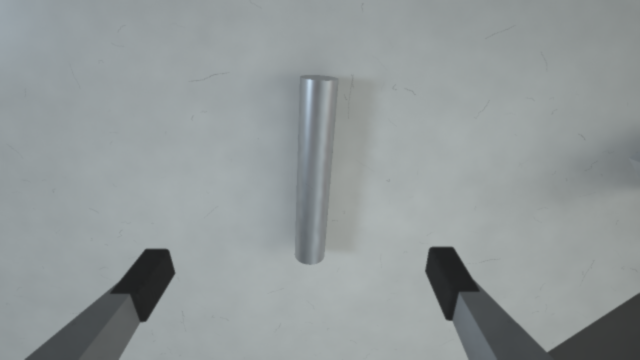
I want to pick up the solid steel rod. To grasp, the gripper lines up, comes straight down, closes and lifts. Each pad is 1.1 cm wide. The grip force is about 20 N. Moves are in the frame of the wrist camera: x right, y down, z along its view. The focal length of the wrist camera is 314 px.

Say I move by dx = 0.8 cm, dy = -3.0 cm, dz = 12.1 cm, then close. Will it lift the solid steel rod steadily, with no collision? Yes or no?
No

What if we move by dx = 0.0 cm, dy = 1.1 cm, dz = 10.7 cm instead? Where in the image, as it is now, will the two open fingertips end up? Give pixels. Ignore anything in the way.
(240, 238) and (377, 237)
